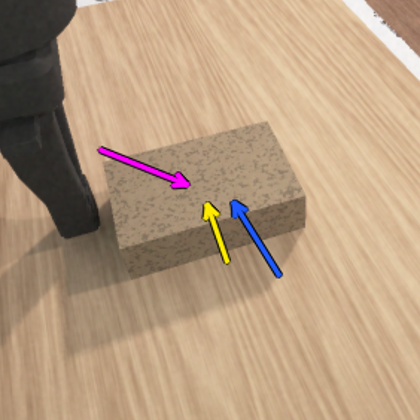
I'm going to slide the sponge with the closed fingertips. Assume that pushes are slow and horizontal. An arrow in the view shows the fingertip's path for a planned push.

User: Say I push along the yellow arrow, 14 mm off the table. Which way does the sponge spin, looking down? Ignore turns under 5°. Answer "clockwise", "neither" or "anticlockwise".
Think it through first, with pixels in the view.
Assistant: The push goes from (227, 261) to (207, 205).
In the view, it goes mostly up.
The center of mass is at (204, 194).
The push's line passes through the center of mass.
Pushing up, through the center of mass, slides it with almost no turn.
Answer: neither
